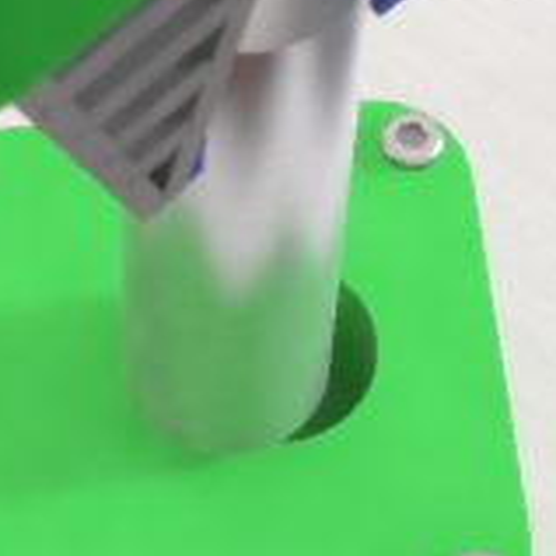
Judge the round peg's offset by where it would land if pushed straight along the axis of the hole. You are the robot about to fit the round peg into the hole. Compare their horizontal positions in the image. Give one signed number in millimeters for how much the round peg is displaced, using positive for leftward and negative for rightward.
+4.3 mm
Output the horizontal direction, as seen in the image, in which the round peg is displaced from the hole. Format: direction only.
left
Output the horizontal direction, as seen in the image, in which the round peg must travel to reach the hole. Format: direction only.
right
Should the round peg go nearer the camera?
No
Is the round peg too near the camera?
Yes
